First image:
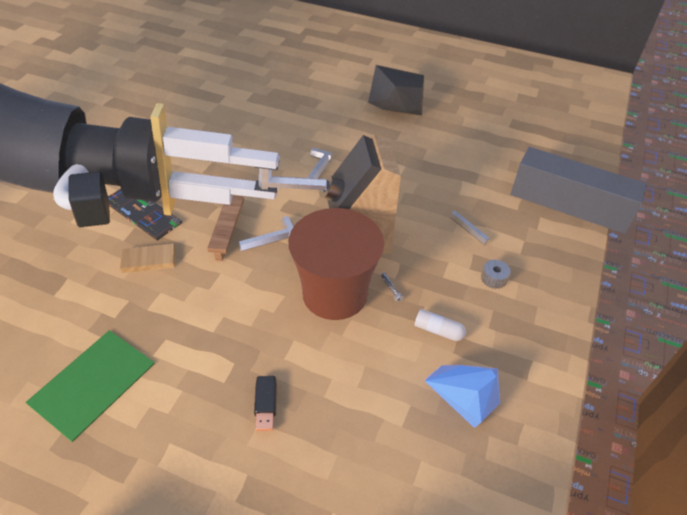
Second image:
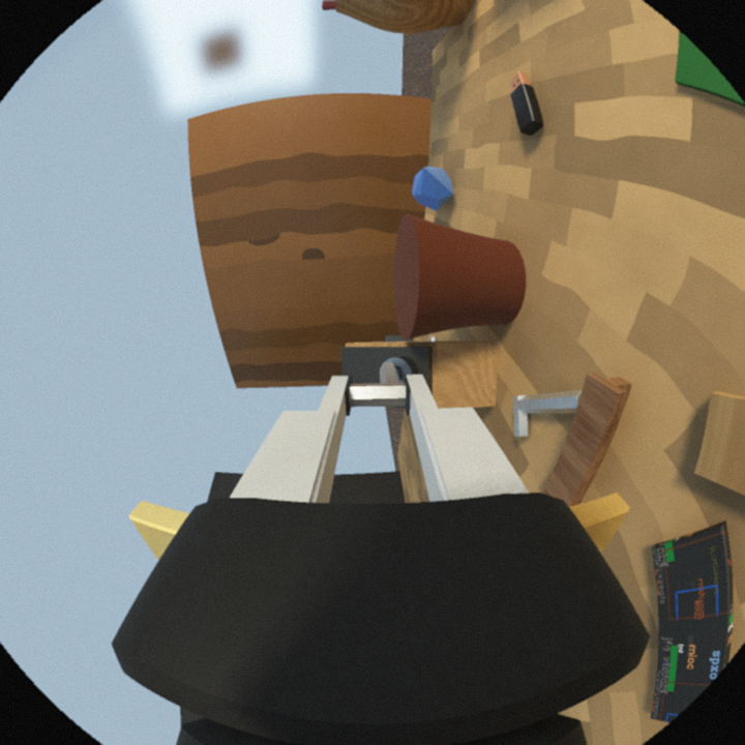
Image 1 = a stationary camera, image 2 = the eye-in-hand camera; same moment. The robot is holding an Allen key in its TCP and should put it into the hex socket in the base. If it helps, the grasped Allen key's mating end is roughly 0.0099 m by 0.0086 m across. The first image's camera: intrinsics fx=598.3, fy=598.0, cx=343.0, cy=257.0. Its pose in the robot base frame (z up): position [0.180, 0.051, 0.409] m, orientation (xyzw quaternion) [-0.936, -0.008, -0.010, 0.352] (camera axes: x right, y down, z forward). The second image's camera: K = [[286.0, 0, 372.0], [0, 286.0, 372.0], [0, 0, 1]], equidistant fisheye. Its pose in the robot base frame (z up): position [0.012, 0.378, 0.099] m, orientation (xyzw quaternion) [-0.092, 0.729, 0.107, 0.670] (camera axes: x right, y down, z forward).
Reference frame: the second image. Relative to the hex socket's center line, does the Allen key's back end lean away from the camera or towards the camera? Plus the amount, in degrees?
23° towards
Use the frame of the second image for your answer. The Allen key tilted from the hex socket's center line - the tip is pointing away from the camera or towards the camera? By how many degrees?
23° away
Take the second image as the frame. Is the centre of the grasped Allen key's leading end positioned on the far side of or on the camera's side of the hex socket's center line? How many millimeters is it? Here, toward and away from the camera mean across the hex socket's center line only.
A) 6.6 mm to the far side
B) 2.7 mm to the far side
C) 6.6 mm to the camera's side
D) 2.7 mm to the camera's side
B
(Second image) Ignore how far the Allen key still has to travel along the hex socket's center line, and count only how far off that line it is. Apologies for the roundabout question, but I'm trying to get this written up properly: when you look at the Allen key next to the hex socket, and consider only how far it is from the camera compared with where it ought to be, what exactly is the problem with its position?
It's too far from the camera
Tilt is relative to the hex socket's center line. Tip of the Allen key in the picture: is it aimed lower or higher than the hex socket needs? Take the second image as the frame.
higher
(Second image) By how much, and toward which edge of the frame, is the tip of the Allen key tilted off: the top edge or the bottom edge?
13° toward the top edge
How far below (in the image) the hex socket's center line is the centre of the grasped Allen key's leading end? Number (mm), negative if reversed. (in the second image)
-4.3
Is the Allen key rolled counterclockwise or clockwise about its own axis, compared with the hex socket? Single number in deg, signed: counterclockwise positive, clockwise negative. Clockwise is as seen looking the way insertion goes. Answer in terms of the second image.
-1
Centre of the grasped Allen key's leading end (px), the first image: [326, 184]
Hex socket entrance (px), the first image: [325, 186]
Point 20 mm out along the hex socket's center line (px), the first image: [304, 178]
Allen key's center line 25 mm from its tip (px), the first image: [295, 182]
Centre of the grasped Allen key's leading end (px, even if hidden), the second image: [387, 369]
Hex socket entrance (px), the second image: [395, 374]
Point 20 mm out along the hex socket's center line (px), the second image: [381, 379]
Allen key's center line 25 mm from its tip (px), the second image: [389, 379]
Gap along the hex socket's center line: 2.0 mm
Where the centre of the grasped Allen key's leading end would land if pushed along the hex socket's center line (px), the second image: [389, 368]
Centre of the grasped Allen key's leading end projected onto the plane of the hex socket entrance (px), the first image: [328, 185]
